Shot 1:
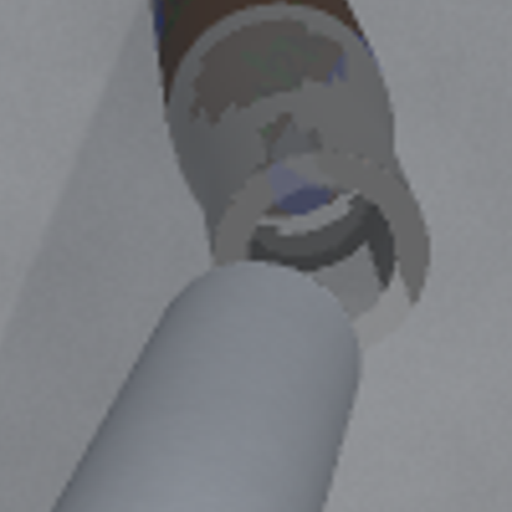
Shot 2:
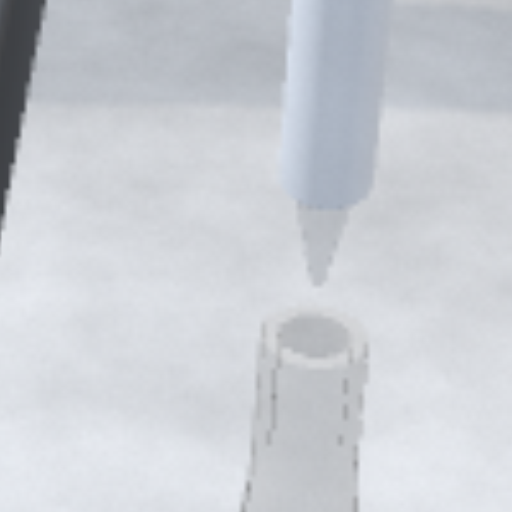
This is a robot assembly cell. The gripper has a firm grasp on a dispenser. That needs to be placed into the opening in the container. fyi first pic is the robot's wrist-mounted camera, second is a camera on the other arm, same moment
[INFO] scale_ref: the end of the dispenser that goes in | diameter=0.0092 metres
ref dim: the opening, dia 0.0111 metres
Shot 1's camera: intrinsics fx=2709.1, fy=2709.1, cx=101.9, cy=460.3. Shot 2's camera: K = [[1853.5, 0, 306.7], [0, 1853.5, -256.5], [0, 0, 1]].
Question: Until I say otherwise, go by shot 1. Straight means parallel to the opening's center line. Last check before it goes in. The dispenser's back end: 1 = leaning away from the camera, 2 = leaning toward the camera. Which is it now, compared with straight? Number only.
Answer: 2

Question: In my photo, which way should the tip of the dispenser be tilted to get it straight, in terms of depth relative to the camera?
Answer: Toward the camera

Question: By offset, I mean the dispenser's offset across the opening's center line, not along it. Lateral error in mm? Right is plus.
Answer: -2.9 mm

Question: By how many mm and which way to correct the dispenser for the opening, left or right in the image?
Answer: 2.9 mm right

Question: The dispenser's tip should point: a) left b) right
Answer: a

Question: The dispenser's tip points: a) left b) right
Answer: b

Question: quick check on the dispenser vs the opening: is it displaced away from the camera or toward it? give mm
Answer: toward the camera, 2.2 mm

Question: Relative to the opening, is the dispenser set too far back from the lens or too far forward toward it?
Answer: Too far forward toward the lens, 2.2 mm.
